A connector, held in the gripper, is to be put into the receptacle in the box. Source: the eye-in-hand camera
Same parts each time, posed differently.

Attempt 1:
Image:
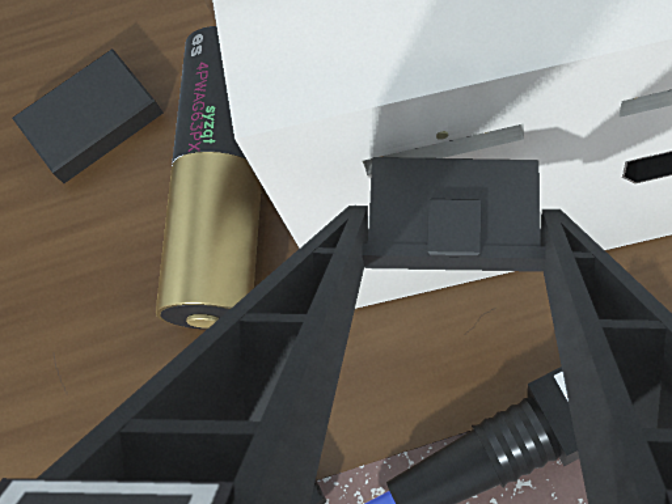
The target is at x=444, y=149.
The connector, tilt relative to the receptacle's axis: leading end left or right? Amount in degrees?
right, 14°

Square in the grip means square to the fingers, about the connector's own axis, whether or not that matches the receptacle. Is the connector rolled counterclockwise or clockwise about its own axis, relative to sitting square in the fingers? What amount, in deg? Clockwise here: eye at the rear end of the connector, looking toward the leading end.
0°
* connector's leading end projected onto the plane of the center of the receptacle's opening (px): x=450, y=144

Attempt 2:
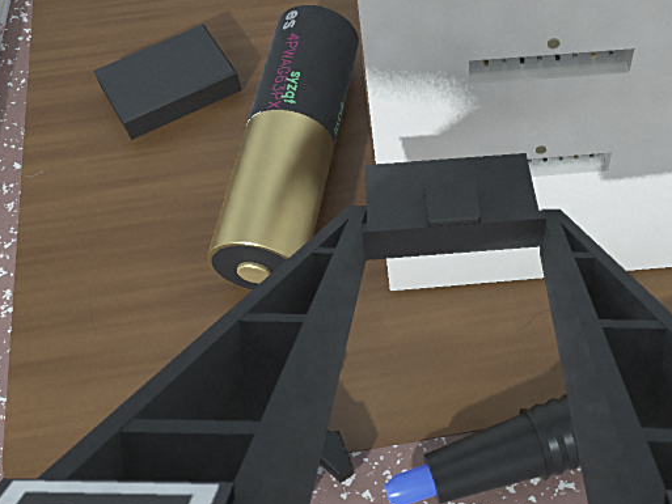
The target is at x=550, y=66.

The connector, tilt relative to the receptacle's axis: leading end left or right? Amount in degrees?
left, 2°

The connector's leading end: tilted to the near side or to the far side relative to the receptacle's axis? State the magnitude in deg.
far side, 15°

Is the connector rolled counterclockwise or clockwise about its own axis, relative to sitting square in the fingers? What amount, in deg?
counterclockwise, 2°
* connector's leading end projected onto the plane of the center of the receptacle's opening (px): x=440, y=120

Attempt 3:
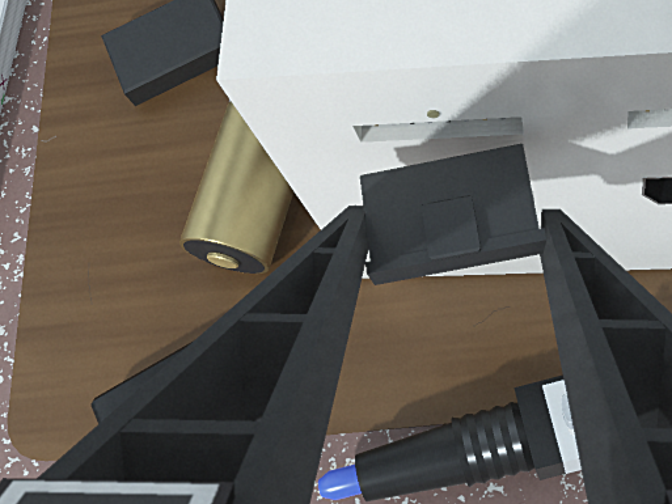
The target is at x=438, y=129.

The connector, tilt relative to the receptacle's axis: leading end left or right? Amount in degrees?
left, 9°

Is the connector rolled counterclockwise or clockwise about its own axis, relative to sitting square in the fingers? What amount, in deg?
counterclockwise, 8°
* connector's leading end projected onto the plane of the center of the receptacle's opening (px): x=443, y=140

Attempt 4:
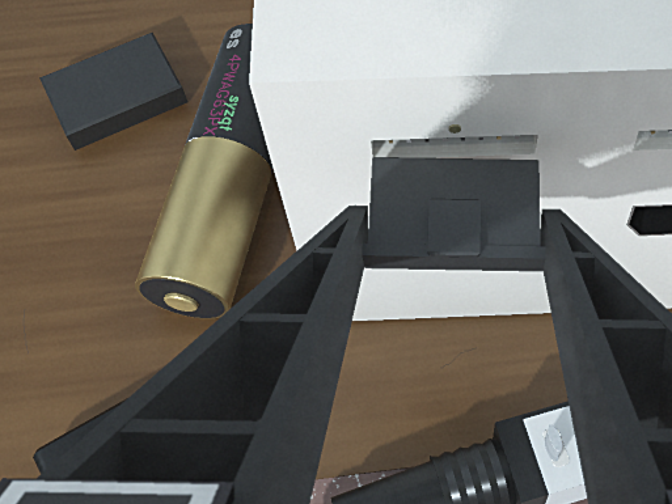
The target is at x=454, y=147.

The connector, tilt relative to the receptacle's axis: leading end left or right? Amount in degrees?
right, 4°

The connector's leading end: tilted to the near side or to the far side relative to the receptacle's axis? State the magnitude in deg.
near side, 6°

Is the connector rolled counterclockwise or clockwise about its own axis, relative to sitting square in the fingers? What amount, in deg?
0°
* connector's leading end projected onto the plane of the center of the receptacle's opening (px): x=454, y=147

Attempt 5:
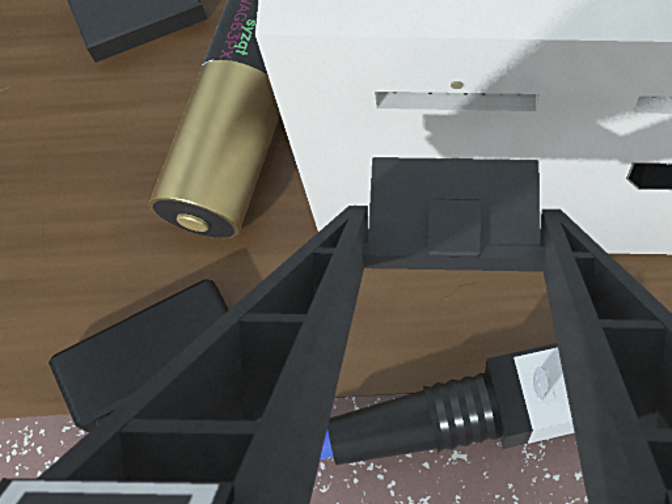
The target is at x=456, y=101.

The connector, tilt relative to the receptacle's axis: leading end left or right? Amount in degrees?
0°

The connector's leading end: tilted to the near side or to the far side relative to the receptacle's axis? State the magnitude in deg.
0°

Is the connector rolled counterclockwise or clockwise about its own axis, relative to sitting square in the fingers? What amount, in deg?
0°
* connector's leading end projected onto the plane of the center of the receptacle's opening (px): x=456, y=101

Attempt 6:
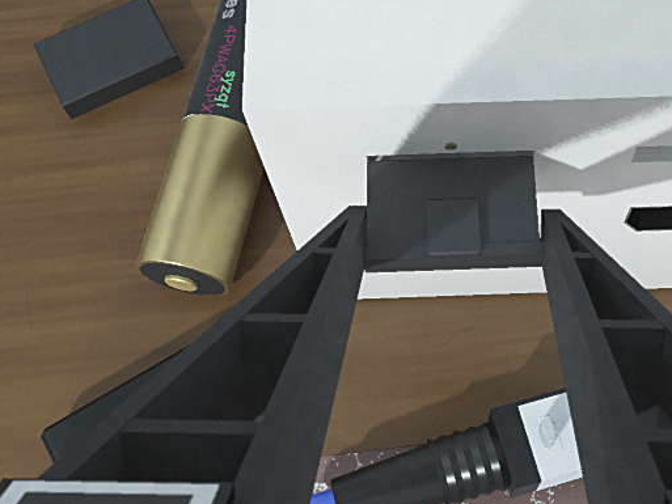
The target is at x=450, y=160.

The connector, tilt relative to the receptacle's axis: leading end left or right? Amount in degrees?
0°

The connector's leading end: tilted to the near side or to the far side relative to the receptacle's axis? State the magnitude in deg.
0°

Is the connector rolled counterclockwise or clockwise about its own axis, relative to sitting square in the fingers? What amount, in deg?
0°
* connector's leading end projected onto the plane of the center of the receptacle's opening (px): x=449, y=161
